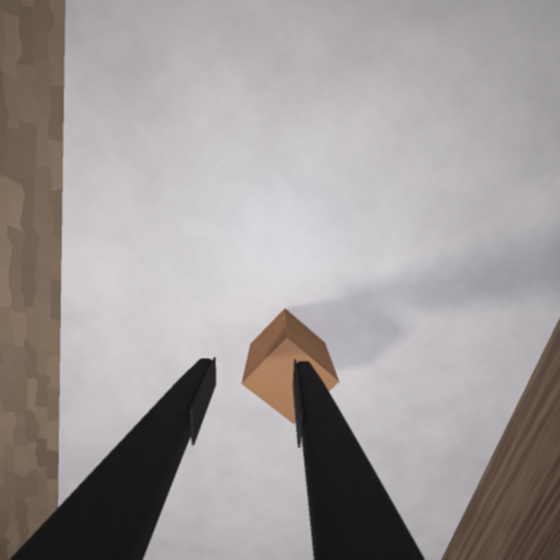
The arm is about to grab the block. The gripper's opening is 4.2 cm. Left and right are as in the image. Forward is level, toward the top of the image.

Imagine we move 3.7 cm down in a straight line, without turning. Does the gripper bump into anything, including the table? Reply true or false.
true
